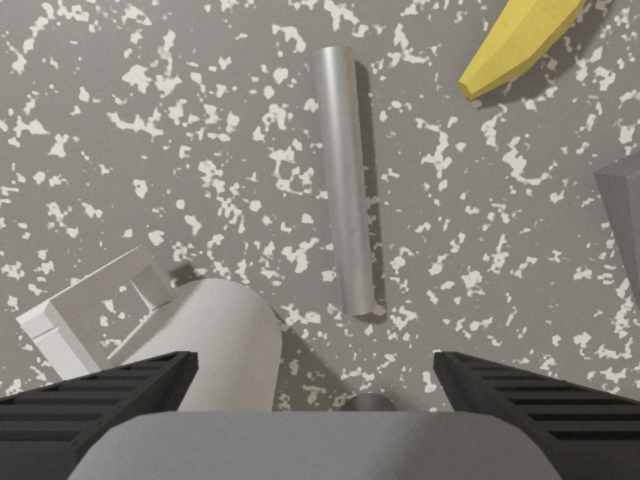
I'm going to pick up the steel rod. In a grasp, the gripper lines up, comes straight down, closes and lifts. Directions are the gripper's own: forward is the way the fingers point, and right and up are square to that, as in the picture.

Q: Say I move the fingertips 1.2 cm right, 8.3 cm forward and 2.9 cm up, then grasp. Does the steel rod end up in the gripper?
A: No

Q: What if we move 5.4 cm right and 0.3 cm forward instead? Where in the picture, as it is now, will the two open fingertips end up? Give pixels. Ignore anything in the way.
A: (408, 353) and (634, 354)

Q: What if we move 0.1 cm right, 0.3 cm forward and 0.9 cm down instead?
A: (208, 382) and (431, 382)

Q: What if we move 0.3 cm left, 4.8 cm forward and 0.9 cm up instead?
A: (225, 266) and (388, 267)
